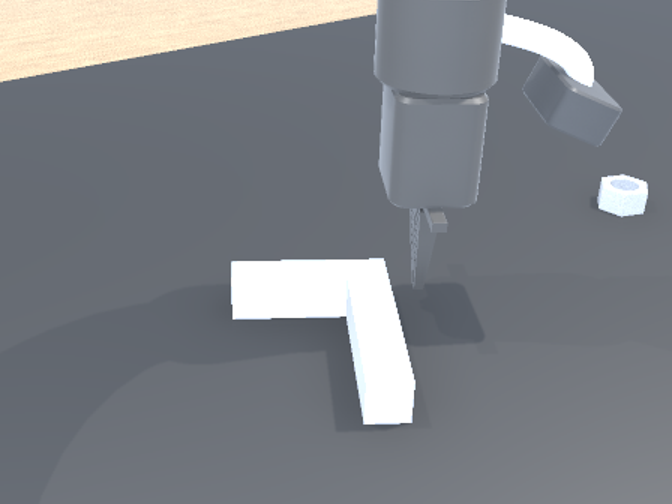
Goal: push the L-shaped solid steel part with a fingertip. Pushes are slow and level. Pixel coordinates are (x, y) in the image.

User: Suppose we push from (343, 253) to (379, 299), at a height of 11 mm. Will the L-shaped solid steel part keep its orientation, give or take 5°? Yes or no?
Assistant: No
